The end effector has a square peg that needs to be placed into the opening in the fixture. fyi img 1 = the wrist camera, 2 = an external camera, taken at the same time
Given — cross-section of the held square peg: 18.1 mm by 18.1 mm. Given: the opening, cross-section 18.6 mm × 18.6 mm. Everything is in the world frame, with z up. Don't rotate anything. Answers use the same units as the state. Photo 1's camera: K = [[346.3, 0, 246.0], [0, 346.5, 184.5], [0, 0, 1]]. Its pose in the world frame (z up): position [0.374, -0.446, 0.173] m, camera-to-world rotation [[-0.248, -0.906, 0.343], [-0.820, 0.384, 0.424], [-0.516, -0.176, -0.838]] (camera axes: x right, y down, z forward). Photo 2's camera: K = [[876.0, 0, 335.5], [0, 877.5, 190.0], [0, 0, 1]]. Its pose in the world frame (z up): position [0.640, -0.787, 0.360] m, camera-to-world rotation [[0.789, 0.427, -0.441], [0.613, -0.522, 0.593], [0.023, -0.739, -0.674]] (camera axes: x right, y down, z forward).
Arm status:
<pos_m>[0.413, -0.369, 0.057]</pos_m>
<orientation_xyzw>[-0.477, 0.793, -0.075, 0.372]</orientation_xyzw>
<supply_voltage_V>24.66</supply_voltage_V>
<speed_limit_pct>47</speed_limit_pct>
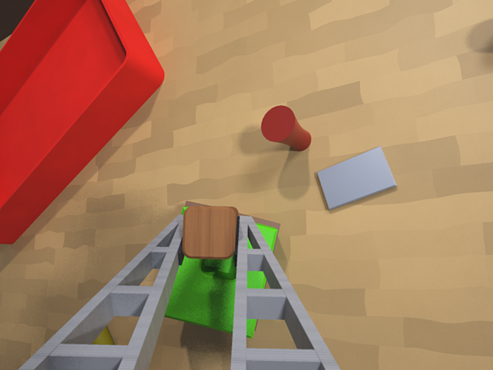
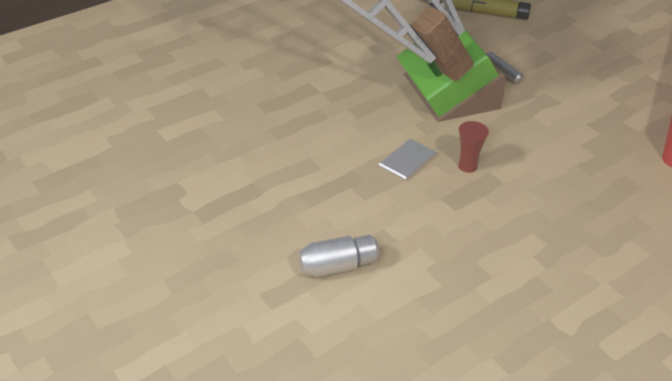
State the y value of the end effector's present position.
-0.369
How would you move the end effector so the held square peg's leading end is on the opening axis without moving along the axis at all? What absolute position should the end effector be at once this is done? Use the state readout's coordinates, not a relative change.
[0.398, -0.364, 0.054]
